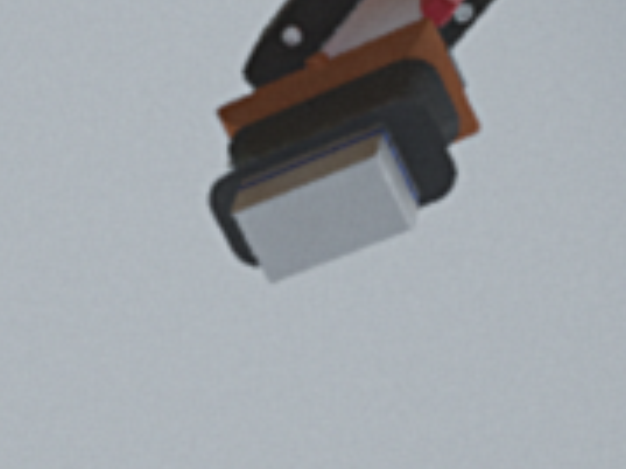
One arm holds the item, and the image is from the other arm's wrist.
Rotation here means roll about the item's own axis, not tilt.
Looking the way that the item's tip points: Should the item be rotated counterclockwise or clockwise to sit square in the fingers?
Clockwise
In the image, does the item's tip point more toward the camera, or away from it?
Toward
